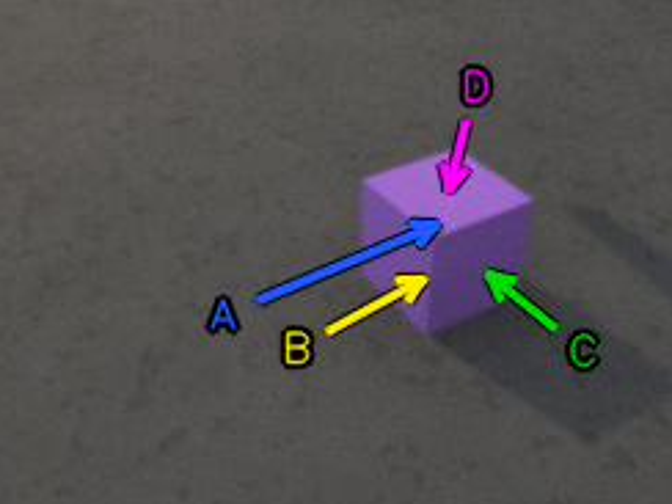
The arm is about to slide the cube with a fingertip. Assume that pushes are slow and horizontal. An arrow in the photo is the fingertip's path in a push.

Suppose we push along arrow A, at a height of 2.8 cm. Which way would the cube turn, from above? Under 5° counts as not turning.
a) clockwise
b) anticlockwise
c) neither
b
